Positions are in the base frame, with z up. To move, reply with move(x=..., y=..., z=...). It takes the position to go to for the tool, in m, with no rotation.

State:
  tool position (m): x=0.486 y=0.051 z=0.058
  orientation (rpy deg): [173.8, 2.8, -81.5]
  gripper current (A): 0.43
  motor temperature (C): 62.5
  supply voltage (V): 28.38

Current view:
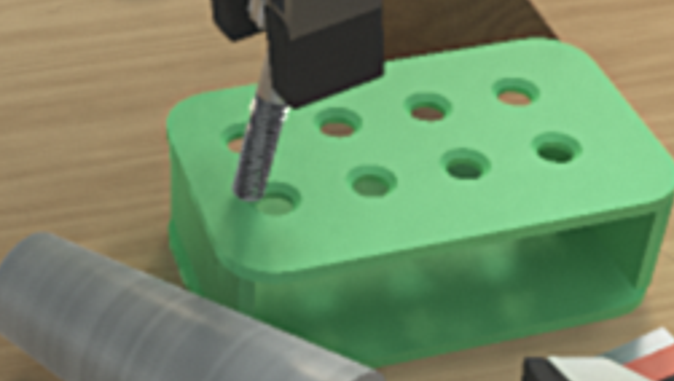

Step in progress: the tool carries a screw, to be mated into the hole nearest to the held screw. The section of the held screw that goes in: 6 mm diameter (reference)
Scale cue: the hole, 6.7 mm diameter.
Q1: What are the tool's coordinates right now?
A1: x=0.486 y=0.051 z=0.058
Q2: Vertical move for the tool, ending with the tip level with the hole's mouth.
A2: move(x=0.486, y=0.051, z=0.057)
